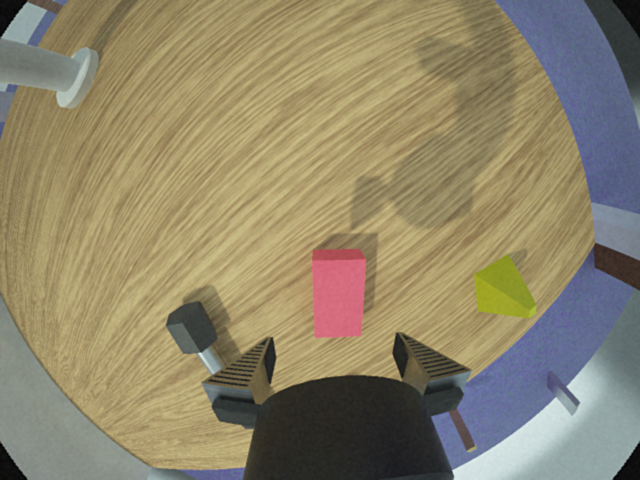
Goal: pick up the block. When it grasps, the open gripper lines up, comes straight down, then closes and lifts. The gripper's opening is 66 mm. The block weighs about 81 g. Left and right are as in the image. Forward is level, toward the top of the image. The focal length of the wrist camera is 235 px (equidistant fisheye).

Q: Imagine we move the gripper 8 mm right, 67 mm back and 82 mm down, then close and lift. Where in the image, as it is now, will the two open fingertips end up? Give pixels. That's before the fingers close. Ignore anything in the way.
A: (302, 345) and (369, 342)

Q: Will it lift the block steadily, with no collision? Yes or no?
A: No
